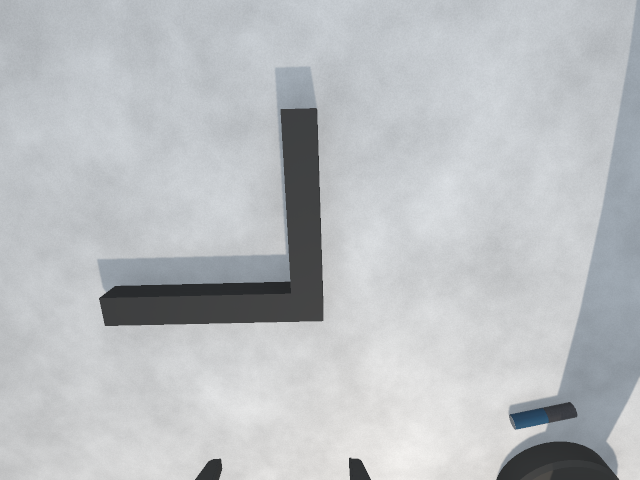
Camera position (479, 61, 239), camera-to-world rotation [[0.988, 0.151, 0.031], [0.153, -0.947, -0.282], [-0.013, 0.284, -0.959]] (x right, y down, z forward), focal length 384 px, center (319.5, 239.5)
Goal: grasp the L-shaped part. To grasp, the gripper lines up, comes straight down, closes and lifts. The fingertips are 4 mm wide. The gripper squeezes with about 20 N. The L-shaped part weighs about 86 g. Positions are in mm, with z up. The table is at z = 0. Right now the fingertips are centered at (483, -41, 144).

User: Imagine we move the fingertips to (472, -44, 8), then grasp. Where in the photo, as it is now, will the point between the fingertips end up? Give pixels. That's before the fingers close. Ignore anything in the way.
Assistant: (289, 290)

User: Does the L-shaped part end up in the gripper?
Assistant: No.
